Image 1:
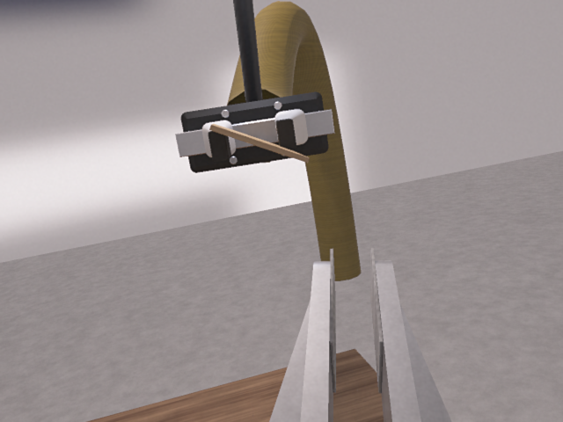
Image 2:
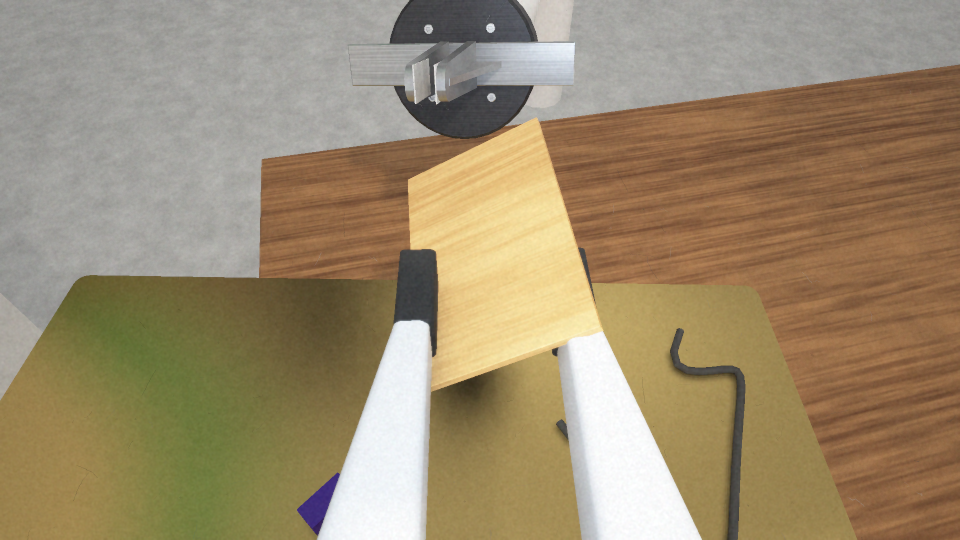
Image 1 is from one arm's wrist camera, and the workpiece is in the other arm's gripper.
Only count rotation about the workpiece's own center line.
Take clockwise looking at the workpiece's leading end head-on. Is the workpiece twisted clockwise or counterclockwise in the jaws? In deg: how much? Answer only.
28° clockwise

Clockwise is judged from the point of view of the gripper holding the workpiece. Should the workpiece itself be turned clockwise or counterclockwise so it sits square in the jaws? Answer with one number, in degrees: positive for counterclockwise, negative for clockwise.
-28

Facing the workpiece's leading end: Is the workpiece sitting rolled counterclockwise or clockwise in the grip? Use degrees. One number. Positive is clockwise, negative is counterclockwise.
28

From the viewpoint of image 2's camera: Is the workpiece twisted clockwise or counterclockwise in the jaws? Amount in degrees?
28° counterclockwise
